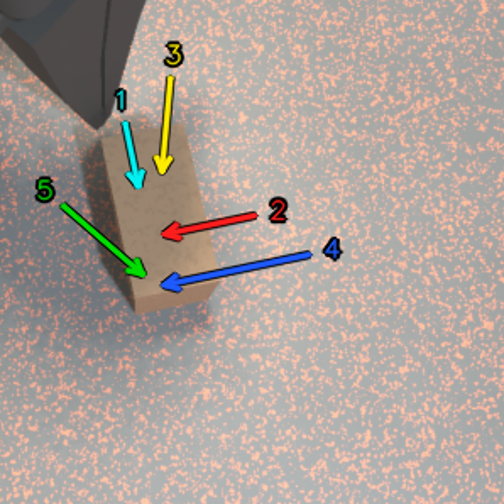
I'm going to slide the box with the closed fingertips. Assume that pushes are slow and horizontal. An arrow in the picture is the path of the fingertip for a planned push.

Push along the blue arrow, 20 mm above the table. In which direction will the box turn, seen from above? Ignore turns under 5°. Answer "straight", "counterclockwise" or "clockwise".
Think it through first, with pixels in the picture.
The push goes from [308, 254] to [164, 285].
In the picture, it goes mostly left.
The center of mass is at [158, 225].
The push's line passes below the center of mass.
Pushing left, below the center of mass, turns it clockwise.
Answer: clockwise
